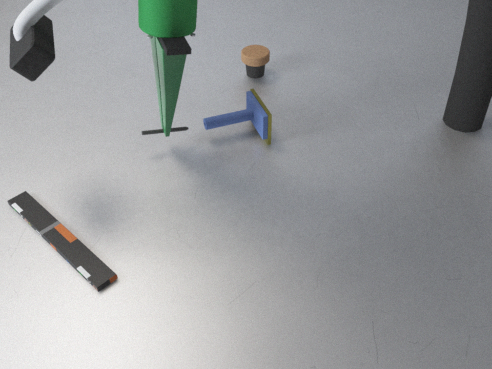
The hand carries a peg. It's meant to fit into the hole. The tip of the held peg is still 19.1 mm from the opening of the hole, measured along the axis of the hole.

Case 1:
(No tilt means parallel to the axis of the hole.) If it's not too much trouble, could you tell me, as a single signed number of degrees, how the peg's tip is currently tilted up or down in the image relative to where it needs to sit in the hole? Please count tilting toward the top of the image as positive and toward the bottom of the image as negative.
-6°

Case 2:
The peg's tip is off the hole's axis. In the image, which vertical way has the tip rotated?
Down

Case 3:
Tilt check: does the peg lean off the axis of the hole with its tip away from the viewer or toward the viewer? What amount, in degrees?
away, 4°

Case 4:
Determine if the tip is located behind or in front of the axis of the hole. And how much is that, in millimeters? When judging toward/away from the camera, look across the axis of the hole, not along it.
Unclear from this view: probably between 9 mm in front and 14 mm behind. A closer look or another angle would help.
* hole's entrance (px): [204, 124]
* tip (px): [188, 128]
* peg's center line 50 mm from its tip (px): [143, 133]
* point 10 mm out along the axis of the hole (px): [196, 126]
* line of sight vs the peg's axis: 76°
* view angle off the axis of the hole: 78°
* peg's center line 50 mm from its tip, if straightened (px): [143, 138]
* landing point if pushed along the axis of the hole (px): [204, 124]
